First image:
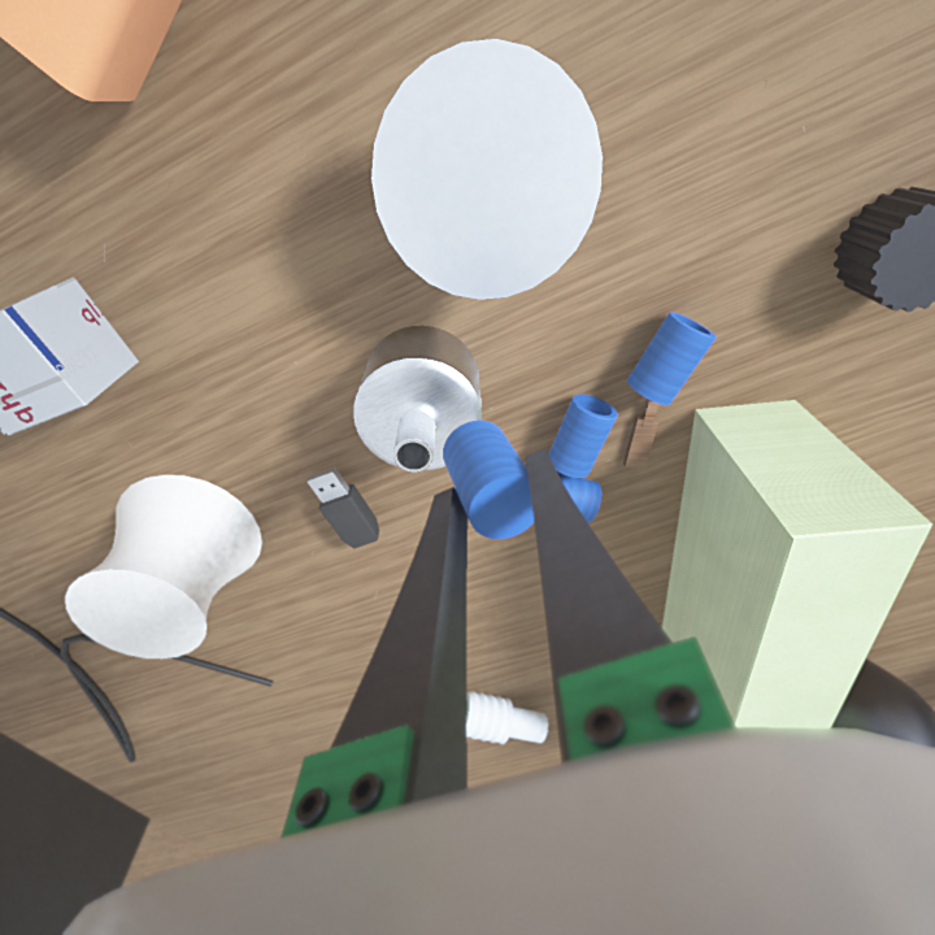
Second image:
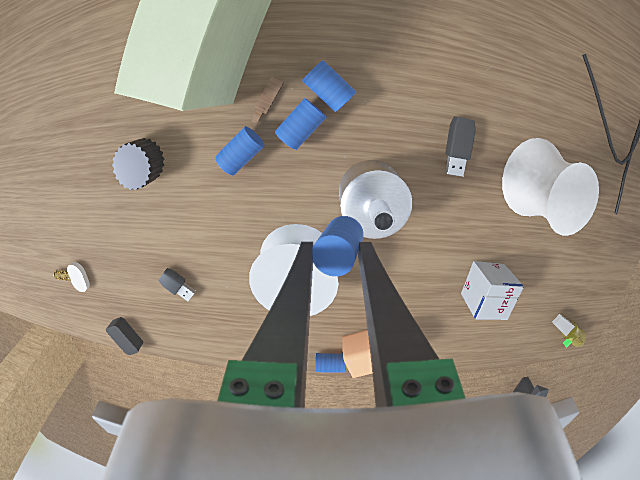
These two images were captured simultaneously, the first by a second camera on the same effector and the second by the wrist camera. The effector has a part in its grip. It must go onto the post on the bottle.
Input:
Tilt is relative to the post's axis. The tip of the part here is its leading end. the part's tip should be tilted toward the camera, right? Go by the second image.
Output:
yes
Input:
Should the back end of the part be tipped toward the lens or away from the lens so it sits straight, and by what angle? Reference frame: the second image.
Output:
Away from the lens, 9°
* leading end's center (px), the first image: (474, 449)
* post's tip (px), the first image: (413, 456)
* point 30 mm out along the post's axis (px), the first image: (404, 522)
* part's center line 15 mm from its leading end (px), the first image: (491, 480)
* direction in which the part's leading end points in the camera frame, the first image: [-0.26, -0.52, 0.81]
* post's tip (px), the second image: (383, 221)
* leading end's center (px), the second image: (345, 233)
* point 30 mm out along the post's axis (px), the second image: (395, 249)
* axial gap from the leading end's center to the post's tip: 12.4 mm
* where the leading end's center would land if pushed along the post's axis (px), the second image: (343, 223)
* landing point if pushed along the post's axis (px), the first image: (473, 425)
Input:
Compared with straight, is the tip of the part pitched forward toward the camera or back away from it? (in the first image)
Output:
The tip is pitched back away from the camera.
